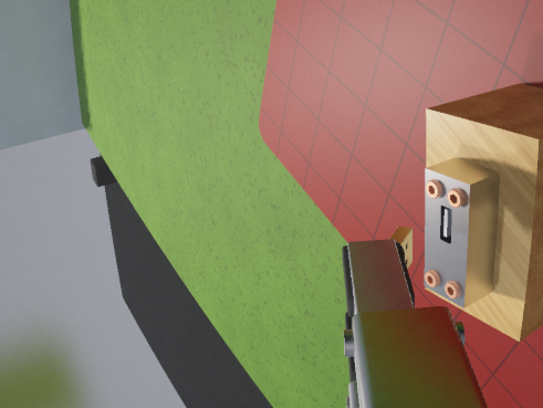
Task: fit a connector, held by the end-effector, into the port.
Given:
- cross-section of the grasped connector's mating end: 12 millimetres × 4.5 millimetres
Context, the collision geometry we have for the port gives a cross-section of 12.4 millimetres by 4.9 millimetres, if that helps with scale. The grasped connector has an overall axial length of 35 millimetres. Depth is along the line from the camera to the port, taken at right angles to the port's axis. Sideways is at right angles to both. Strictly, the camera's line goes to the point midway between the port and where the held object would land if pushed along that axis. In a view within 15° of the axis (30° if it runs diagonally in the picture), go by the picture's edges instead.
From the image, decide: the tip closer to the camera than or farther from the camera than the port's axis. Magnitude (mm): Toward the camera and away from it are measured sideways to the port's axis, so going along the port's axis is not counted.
Farther, 3 mm
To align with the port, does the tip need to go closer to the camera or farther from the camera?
Closer
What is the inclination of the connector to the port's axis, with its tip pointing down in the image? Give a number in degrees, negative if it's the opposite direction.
-18
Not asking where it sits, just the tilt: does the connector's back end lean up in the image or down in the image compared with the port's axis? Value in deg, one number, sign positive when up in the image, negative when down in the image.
-18
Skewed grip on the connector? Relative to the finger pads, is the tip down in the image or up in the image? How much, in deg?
Hard to tell from this view: probably between 16° up and 15° down. I'd look again from closer, or from another side.
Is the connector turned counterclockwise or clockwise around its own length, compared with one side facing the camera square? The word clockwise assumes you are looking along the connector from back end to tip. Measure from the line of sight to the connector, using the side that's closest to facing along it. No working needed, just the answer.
Counterclockwise
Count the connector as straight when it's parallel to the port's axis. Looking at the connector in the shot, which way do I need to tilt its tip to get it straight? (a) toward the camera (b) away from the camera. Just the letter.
a
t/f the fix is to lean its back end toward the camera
false
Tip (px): (405, 243)
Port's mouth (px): (445, 224)
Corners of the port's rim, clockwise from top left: (440, 204), (451, 209), (450, 244), (440, 239)
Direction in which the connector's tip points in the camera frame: [0.45, -0.36, 0.82]
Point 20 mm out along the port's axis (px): (399, 245)
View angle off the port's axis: 50°
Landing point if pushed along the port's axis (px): (440, 228)
